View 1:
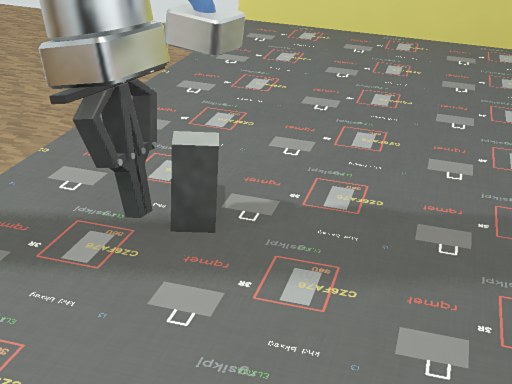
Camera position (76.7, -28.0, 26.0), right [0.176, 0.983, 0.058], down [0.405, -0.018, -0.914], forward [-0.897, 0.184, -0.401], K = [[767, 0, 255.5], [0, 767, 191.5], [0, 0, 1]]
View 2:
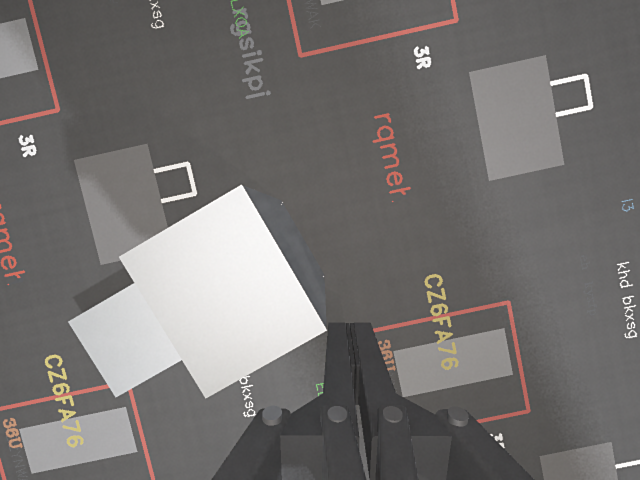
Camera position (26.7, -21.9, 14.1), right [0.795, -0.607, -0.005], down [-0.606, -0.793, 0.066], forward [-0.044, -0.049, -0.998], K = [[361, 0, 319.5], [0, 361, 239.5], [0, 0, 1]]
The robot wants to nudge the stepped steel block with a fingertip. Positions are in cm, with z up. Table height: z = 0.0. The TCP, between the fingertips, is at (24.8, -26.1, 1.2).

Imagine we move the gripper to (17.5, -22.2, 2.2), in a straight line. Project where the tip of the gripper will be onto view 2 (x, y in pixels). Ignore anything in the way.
(112, 389)

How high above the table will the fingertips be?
2.2 cm

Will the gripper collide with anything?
No.
